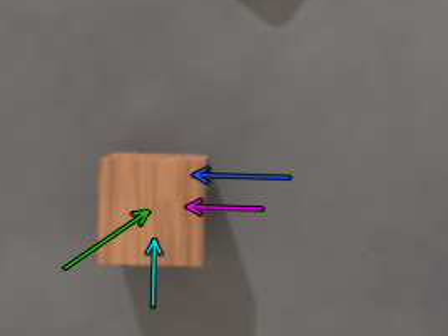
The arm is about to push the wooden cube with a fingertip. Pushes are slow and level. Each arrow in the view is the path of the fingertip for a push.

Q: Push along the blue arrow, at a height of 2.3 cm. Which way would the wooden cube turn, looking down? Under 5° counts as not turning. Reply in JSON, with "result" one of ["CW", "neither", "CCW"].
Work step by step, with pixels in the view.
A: The push goes from (289, 177) to (194, 175).
In the view, it goes mostly left.
The center of mass is at (156, 205).
The push's line passes above the center of mass.
Pushing left, above the center of mass, turns it counterclockwise.
Answer: {"result": "CCW"}
